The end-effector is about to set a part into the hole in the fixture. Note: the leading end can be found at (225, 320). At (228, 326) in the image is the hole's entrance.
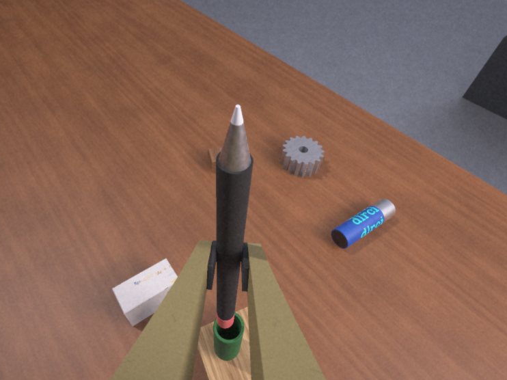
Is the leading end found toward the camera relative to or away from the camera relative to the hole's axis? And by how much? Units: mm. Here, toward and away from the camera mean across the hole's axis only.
0.2 mm toward

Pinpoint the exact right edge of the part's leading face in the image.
(231, 320)

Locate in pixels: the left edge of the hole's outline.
(216, 325)

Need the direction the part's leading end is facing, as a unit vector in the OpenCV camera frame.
[-0.05, 0.63, 0.77]

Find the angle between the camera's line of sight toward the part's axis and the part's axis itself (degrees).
17.4

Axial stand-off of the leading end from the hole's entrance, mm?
12.3 mm

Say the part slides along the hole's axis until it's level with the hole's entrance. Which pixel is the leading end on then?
(224, 326)
